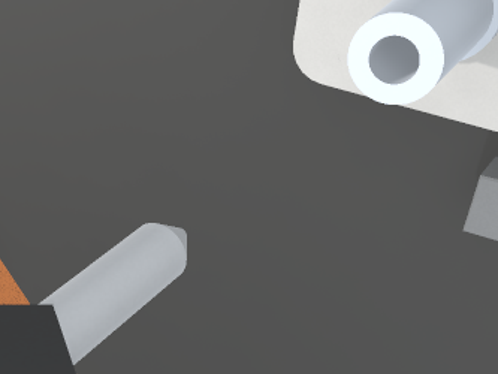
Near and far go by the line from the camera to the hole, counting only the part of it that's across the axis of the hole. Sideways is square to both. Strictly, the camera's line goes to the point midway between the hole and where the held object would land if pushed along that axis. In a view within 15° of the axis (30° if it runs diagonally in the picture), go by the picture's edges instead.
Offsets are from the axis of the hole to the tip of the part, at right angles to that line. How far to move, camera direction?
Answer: 1.4 mm toward the camera.

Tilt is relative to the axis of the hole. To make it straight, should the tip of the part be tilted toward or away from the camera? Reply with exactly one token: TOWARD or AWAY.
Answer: TOWARD

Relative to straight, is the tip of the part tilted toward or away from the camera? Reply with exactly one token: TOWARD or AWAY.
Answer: AWAY

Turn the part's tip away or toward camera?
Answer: toward

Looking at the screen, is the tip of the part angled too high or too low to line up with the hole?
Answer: Too low

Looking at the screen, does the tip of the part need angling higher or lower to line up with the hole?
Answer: Higher

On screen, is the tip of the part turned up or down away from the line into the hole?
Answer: down

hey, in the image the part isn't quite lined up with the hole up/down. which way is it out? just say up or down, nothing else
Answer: up

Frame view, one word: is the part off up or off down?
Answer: up

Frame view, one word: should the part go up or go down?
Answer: down
